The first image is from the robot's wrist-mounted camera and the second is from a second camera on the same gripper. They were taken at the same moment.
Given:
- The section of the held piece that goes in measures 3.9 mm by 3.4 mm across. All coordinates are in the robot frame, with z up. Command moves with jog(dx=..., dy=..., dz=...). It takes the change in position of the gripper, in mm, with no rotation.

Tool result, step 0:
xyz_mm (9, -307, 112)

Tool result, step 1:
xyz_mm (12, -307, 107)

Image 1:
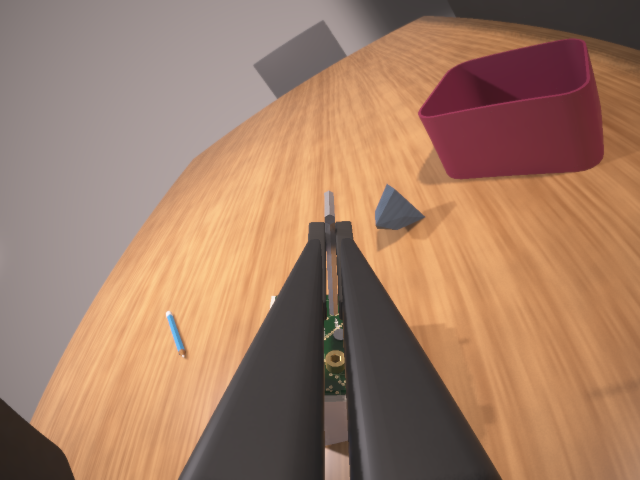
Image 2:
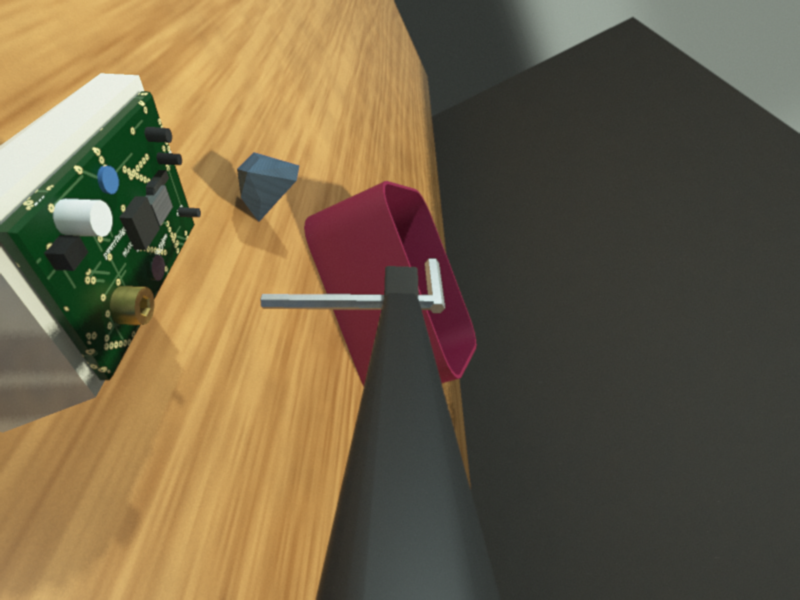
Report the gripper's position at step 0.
(9, -307, 112)
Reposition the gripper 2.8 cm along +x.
jog(dx=28, dy=0, dz=0)
